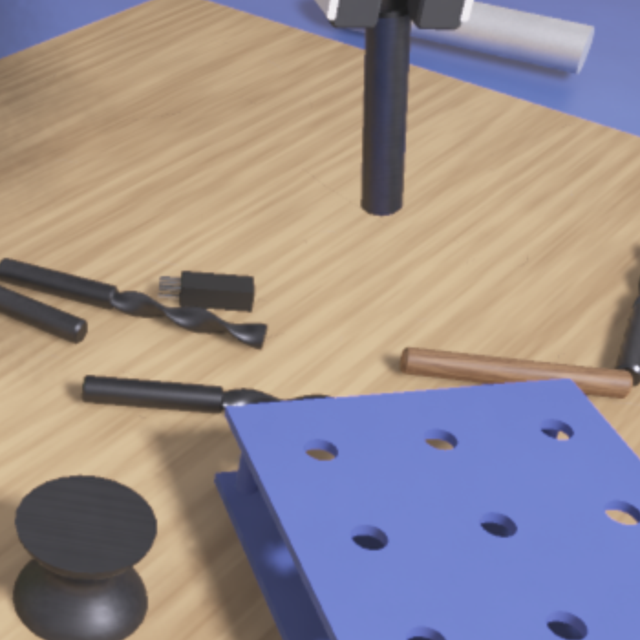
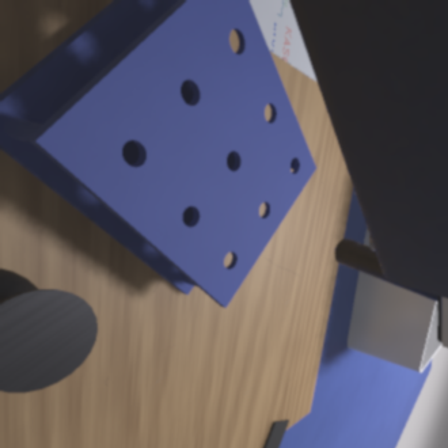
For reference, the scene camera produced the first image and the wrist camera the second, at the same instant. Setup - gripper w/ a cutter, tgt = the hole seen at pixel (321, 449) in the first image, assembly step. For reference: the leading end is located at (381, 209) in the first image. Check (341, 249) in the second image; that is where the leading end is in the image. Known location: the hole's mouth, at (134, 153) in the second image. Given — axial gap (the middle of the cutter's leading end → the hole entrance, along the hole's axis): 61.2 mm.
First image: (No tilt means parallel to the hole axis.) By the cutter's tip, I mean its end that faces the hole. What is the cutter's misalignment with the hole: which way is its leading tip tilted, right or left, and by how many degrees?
Right, 9.6 degrees
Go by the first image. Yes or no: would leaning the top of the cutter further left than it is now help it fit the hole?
no
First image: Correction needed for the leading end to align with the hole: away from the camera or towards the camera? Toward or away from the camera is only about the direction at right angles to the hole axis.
away
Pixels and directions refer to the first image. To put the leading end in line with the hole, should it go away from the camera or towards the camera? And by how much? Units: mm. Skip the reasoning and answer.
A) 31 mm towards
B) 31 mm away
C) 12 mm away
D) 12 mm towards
C
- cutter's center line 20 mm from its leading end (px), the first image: (385, 92)
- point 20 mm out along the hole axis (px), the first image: (338, 370)
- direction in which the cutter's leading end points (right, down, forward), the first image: [0.13, 0.83, 0.54]
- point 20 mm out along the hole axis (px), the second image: (196, 170)
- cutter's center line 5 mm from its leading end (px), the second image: (356, 255)
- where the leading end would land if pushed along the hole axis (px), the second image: (151, 194)
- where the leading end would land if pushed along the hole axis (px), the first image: (318, 487)
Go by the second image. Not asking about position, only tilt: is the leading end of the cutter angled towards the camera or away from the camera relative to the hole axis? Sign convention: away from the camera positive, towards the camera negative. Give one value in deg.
9.0
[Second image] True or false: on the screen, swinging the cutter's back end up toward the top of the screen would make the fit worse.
False
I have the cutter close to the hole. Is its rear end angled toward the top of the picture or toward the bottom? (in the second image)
Bottom
